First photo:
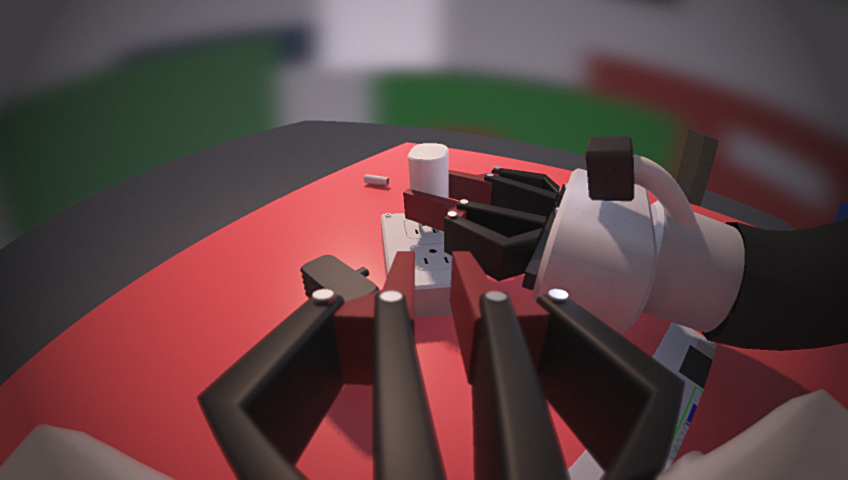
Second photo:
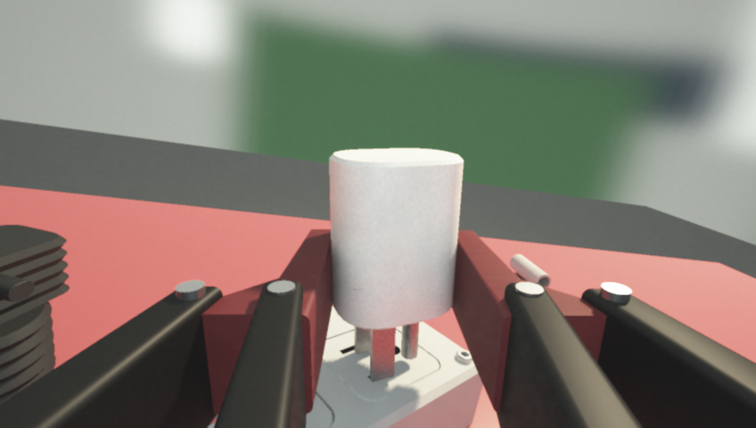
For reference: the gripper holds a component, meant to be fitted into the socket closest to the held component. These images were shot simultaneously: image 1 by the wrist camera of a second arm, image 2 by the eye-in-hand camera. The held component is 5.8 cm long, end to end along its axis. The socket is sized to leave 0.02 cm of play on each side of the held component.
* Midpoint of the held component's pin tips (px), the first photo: (430, 225)
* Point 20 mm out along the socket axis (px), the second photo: (389, 293)
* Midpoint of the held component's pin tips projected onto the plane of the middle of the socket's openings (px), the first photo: (430, 227)
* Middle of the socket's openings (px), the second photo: (377, 355)
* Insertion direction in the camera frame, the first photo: [-0.04, 0.87, 0.49]
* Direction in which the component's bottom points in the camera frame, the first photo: [0.04, 0.81, 0.59]
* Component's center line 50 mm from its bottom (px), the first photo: (428, 161)
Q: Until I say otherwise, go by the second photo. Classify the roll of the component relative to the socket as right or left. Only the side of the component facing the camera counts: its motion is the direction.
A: Left
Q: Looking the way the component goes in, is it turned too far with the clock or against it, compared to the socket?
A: With it
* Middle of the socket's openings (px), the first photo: (424, 228)
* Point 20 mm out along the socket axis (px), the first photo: (425, 202)
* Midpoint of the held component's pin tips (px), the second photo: (390, 360)
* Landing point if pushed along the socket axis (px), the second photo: (389, 364)
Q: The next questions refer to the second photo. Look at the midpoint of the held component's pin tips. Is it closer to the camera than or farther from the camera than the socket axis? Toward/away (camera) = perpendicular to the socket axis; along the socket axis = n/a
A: Closer
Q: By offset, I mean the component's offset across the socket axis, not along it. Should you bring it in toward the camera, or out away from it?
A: Out away from it
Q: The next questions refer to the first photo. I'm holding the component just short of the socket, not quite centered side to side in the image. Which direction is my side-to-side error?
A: Rightward.
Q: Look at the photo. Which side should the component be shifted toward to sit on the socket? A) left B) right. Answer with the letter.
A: A
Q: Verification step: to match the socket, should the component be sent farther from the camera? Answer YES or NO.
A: NO
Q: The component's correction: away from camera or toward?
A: Toward the camera.
